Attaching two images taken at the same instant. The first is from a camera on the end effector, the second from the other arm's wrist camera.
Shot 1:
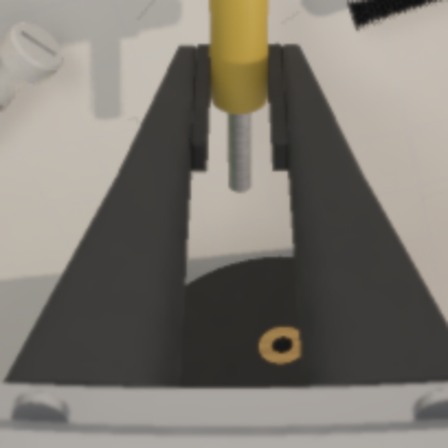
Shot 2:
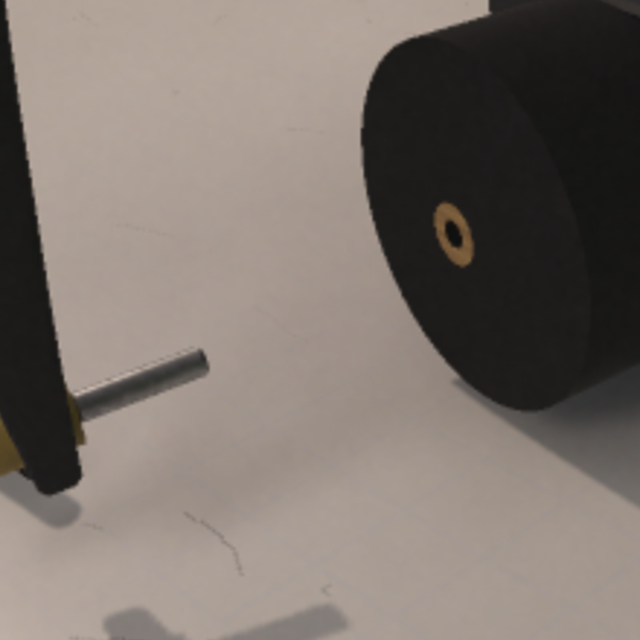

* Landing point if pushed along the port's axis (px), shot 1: [268, 338]
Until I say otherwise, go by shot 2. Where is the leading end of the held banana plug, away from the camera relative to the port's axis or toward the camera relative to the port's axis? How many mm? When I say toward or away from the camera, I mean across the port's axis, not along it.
Toward, 1.3 mm
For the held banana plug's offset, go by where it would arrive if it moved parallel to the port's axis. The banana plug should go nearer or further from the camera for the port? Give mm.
Further, 1.3 mm.
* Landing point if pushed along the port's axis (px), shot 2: [466, 254]
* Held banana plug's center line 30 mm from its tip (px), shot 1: [238, 32]
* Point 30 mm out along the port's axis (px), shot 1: [263, 239]
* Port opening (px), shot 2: [453, 234]
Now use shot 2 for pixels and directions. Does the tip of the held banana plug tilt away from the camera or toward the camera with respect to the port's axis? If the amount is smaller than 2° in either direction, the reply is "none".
Toward
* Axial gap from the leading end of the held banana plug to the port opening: 40.8 mm
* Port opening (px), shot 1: [282, 344]
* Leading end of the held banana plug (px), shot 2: [204, 359]
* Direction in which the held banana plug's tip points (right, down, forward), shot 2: [0.82, -0.32, 0.47]
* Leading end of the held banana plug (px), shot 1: [239, 187]
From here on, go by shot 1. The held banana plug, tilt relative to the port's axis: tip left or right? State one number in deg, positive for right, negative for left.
-8
